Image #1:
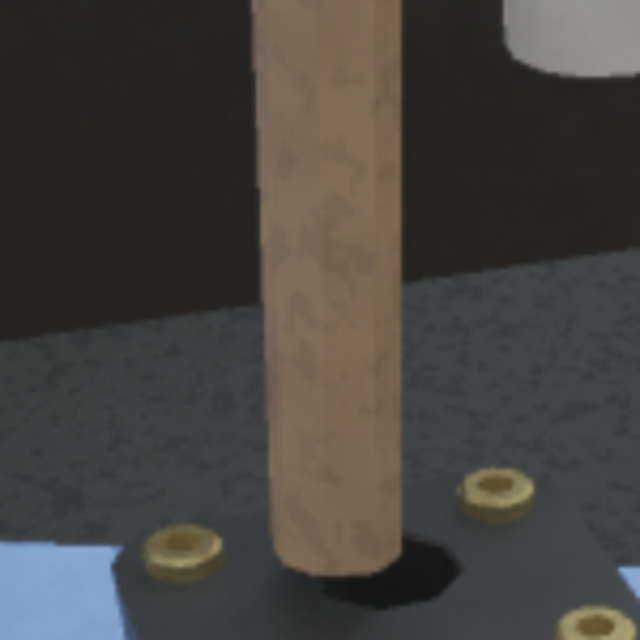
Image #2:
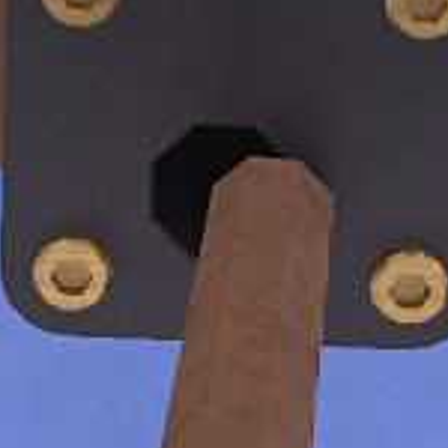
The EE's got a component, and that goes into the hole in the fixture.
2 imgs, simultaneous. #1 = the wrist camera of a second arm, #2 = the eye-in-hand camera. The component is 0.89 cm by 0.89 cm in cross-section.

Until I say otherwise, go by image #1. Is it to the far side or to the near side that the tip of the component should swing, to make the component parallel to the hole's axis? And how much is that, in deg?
7° to the far side
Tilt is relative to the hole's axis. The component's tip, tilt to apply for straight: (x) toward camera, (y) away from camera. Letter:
y
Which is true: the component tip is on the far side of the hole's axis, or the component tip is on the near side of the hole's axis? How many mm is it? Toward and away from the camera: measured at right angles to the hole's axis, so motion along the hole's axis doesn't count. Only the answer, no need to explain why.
0.3 mm to the near side
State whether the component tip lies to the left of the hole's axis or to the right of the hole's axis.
left
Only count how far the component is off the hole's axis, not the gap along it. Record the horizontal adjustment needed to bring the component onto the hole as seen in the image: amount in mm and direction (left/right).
3.7 mm right
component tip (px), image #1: [336, 553]
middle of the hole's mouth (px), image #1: [387, 568]
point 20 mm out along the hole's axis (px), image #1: [363, 318]
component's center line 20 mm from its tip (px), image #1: [332, 284]
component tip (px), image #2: [272, 212]
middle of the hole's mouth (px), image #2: [222, 193]
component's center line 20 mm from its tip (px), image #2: [251, 352]
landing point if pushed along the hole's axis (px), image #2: [271, 202]
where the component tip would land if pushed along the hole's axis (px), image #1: [339, 574]
